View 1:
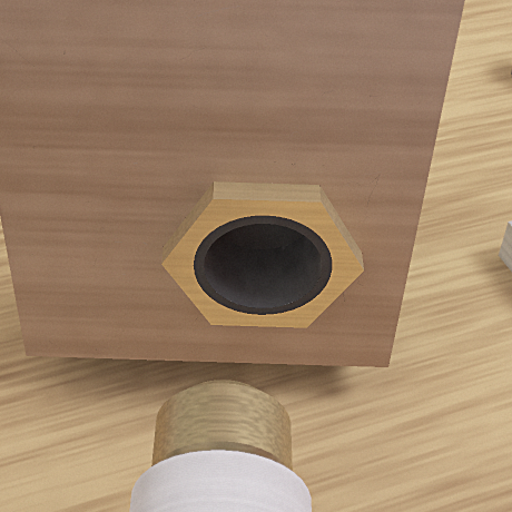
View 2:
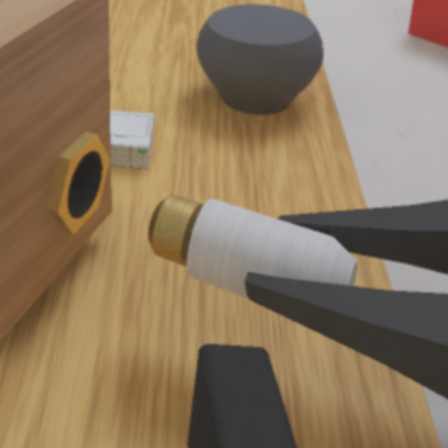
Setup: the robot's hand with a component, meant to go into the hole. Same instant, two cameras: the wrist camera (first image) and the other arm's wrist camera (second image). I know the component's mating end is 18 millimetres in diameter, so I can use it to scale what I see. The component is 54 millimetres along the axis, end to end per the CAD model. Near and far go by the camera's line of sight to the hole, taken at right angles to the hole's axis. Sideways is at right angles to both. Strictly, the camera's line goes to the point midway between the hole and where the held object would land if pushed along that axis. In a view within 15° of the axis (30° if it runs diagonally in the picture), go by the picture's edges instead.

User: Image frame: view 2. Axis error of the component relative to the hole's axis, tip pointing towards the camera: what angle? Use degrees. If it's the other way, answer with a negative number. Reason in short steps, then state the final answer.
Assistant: If it were straight, the component would be seen about 71° from end-on
It's seen about 71° from end-on
Its rear end leans 71 - 71 = 0°
Final answer: 0
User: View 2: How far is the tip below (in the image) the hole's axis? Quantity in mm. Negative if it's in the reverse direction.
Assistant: 3.6
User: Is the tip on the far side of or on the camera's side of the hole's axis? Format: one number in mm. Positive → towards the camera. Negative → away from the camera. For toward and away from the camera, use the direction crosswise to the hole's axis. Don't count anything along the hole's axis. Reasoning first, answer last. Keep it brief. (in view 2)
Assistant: View 2: tip at (157, 222), hole at (85, 184)
View 1: tip at (223, 409), hole at (262, 267)
Let g be the gap along the axis, d the offset away from view 2's camera, and s the offset downward in view 2
s ≈ 3.6 mm
In view 2 it looks 23.1 mm out along the axis: 0.91 g + 0.42 d = 23.1
In view 1 it looks -5.5 mm across the axis (right is positive): 0.72 d - 0.69 s = -5.5
Solving: g = 27.3 mm, d = -4.2 mm
Final answer: 4.2
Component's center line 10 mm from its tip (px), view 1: (221, 474)
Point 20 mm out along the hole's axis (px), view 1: (263, 366)
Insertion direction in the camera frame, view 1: [0.03, -0.64, 0.77]
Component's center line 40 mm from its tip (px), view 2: (295, 270)
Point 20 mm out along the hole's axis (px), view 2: (142, 203)
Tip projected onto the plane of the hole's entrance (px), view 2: (76, 193)
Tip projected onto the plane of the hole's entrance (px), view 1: (228, 266)
